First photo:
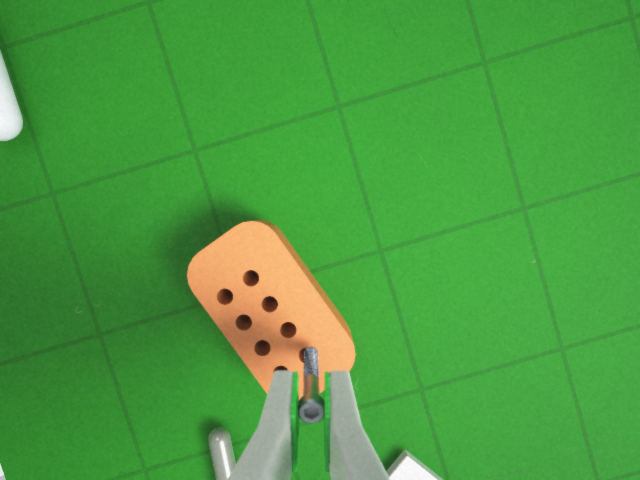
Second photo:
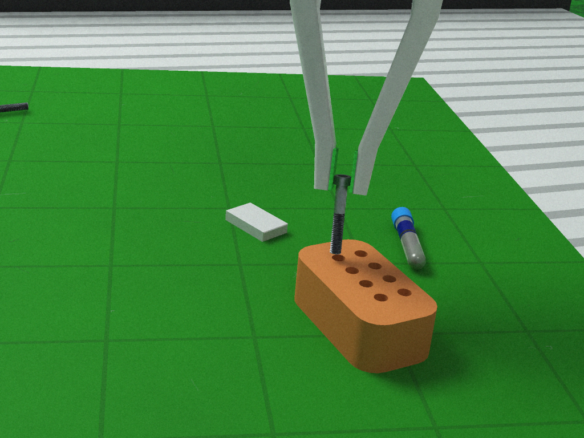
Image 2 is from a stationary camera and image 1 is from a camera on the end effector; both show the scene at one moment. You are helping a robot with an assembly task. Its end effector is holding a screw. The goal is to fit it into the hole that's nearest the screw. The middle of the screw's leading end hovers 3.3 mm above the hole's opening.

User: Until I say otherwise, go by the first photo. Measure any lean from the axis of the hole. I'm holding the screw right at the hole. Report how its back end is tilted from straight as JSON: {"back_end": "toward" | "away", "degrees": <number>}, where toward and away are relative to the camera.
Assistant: {"back_end": "away", "degrees": 12}

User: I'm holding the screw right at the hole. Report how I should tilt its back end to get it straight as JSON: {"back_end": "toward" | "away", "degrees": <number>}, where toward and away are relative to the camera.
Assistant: {"back_end": "toward", "degrees": 12}

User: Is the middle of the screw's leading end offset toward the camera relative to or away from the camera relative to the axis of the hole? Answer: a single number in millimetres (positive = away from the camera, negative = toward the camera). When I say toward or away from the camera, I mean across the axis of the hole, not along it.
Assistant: -2.3

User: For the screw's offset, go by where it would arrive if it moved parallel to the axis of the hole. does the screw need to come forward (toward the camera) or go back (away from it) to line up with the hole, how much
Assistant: back, 2.3 mm

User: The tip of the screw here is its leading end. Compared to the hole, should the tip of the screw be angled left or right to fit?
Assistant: Right.

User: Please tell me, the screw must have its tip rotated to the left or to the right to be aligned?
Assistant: To the right.
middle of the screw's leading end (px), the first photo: [311, 352]
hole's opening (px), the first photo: [306, 355]
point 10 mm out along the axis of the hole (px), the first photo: [305, 365]
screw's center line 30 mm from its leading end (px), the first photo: [311, 405]
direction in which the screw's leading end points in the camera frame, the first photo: [-0.02, -0.27, 0.96]
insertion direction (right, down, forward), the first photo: [0.00, -0.06, 1.00]
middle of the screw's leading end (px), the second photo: [335, 252]
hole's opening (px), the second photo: [338, 257]
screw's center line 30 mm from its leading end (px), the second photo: [342, 183]
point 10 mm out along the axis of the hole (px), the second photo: [341, 237]
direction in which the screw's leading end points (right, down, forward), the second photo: [-0.08, 0.96, 0.26]
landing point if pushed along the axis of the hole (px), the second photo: [334, 259]
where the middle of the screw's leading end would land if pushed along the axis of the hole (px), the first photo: [311, 349]
